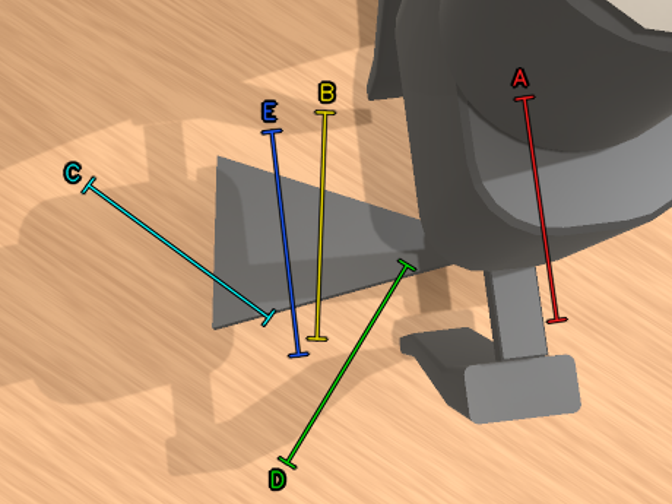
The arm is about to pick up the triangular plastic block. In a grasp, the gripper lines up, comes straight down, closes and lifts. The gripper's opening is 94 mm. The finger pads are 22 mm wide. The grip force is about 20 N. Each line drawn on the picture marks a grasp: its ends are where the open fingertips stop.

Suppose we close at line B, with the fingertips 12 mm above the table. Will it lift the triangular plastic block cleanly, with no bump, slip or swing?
Yes.
